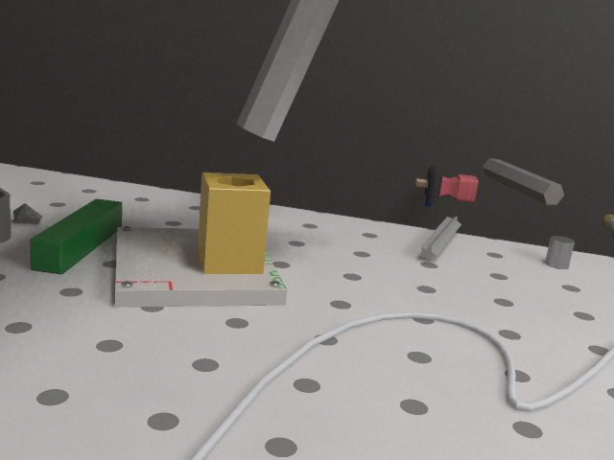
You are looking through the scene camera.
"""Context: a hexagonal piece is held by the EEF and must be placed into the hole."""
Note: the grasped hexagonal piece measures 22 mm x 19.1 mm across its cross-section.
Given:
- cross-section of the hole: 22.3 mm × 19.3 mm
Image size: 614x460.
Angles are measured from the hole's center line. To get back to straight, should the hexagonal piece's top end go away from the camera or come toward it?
Toward

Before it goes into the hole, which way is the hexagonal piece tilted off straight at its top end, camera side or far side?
Far side

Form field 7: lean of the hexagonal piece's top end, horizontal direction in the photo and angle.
Right, 20°

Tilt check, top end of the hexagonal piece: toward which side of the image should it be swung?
Left

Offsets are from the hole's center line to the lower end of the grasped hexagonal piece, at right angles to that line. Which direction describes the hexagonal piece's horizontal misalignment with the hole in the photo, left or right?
Right
